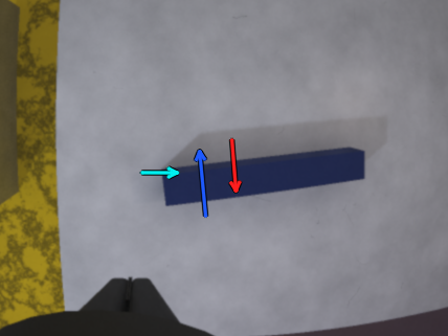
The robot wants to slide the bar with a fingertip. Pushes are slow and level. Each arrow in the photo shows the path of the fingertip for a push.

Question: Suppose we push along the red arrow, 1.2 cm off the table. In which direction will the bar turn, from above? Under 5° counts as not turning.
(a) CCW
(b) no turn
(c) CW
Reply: a

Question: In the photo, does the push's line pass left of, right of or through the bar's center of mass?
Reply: Left of it

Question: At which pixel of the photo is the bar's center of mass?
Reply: (268, 174)
